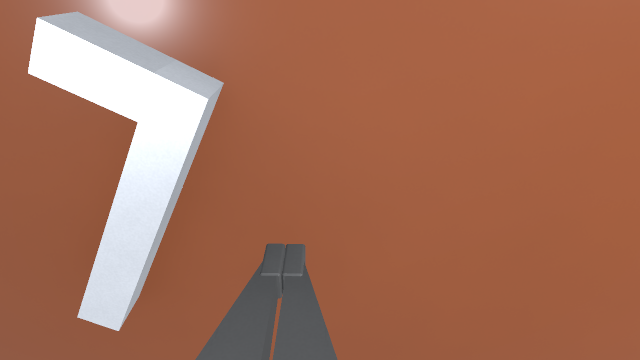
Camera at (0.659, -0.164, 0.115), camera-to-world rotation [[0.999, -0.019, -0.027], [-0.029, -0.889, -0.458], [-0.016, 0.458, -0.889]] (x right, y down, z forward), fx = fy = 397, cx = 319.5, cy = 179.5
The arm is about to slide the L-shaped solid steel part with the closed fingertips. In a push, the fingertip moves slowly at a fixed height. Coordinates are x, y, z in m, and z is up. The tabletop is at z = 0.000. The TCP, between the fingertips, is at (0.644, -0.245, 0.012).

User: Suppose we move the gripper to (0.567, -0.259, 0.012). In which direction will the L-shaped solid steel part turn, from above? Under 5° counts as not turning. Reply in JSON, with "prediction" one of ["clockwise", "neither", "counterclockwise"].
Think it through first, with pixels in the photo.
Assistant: The push goes from (286, 255) to (65, 292).
In the photo, it goes mostly left.
The center of mass is at (137, 181). Projected to the push's height, it's at (131, 187).
The push's line passes below the center of mass.
Pushing left, below the center of mass, turns it clockwise.
Answer: {"prediction": "clockwise"}

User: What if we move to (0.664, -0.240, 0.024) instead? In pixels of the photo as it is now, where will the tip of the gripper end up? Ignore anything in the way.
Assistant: (348, 266)

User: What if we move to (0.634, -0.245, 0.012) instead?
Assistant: (254, 255)
